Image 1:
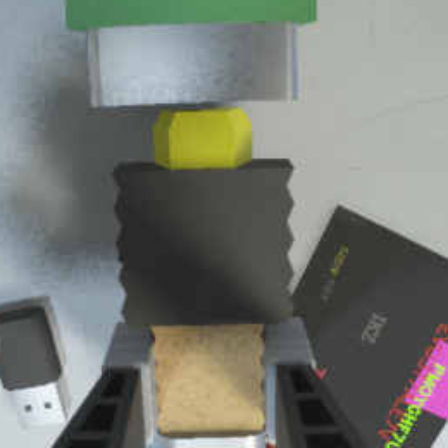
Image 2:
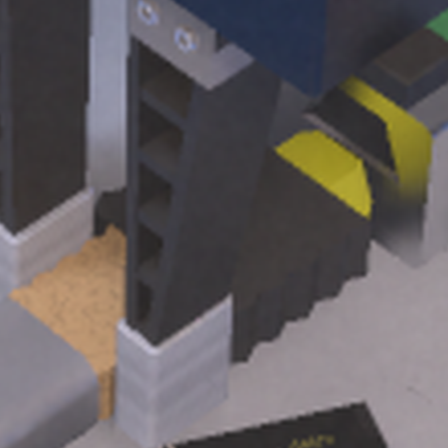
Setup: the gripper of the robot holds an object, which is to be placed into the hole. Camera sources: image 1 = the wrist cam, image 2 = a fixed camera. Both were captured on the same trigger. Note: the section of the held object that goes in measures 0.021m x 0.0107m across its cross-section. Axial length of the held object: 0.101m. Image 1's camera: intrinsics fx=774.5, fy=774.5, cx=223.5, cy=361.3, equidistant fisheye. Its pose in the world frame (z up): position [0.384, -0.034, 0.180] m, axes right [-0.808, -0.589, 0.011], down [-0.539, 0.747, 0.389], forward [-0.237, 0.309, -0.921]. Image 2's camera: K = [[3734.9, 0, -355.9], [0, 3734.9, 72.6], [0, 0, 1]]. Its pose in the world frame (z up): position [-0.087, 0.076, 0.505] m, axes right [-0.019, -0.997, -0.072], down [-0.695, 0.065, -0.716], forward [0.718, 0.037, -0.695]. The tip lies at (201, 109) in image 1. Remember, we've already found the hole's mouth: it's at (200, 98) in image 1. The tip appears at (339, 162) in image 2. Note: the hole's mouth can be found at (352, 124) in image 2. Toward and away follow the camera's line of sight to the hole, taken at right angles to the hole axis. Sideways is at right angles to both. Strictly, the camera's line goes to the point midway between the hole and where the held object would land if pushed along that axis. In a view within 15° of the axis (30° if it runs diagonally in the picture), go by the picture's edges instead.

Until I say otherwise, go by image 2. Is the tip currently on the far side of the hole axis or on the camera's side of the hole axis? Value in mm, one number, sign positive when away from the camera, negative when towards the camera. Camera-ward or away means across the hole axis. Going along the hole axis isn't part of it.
6.3
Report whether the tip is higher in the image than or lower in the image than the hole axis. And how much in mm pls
Lower, 4.1 mm
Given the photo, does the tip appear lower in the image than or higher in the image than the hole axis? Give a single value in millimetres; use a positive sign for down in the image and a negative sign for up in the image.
4.1
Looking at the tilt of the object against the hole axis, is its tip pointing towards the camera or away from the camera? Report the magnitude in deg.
0.0°
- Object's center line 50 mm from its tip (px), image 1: (208, 337)
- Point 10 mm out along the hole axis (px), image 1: (201, 148)
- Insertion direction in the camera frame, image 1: [-0.02, -0.92, -0.39]
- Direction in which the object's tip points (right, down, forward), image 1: [-0.02, -0.92, -0.39]
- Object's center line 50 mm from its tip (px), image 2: (136, 302)
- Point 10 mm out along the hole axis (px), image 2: (313, 152)
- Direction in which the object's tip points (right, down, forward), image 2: [0.78, -0.47, 0.41]
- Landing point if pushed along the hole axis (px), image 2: (350, 154)
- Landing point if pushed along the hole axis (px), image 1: (201, 96)
